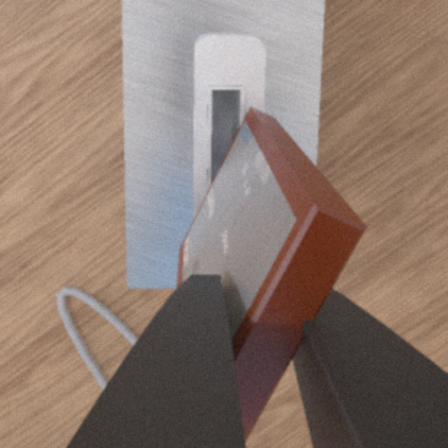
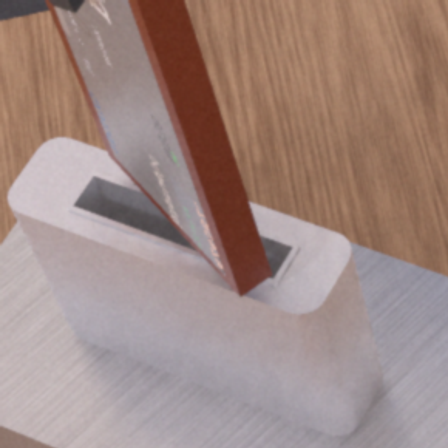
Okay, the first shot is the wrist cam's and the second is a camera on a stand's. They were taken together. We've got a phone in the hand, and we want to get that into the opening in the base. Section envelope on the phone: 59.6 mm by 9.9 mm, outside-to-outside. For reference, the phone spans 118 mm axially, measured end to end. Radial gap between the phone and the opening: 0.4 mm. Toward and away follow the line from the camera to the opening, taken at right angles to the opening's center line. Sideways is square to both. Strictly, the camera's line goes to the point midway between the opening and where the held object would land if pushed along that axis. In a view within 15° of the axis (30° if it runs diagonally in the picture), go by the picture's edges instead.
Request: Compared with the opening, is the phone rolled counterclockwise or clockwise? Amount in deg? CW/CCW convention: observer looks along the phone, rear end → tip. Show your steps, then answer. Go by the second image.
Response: Across its tip, its midline runs from (176, 224) to (202, 206)
Matched to the opening, that would run from (181, 228) to (197, 203)
So it's rolled about 25° clockwise
Answer: Clockwise, 25 degrees
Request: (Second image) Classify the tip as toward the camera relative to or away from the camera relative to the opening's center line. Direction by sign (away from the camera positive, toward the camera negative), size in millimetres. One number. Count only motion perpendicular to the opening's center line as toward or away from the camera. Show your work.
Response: The second image: tip at (189, 215), opening at (181, 226)
The first image: tip at (225, 184), opening at (224, 169)
Let g be the gap along the axis, d the offset away from the second image's camera, and s the offset to the right in the second image
s ≈ 2.8 mm
In the second image it looks 1.8 mm out along the axis: 0.61 g + 0.79 d = 1.8
In the first image it looks 5.3 mm out along the axis: 0.24 g - 0.55 d + 0.8 s = 5.3
Solving: g = 6.5 mm, d = -2.7 mm
Answer: -2.7
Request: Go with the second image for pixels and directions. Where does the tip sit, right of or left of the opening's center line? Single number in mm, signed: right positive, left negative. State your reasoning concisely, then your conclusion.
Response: Tip at (189, 215), opening at (181, 226)
Gap along the axis ≈ 6.5 mm
Pushed straight in, it lands at (194, 230)
Its miss has a component of 10.9 px right
Scale that way ≈ 3.92 px/mm
Offset = 10.9 / 3.92 = 2.8 mm
Answer: 2.8
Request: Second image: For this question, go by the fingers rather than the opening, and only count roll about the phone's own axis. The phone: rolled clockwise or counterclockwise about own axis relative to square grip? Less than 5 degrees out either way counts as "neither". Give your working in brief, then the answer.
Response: Across its tip, its midline runs from (176, 224) to (202, 206)
Square in the fingers, that would run from (181, 228) to (197, 203)
So it's rolled about 25° clockwise
Answer: Clockwise
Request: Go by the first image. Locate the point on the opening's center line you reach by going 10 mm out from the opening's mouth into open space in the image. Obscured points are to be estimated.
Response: (226, 176)
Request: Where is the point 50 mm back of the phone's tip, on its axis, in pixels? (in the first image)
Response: (234, 230)
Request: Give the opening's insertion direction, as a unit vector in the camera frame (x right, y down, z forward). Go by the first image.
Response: [0.00, -0.20, 0.98]
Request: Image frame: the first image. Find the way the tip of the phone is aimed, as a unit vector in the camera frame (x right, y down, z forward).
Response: [0.00, -0.20, 0.98]
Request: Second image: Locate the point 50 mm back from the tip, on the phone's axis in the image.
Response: (143, 90)
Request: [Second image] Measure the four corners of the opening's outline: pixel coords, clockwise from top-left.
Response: (93, 175), (293, 247), (273, 279), (72, 205)
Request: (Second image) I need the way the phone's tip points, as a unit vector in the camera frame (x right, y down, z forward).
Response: [0.08, 0.51, 0.85]
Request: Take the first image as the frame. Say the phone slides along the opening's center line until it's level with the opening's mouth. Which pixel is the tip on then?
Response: (225, 179)
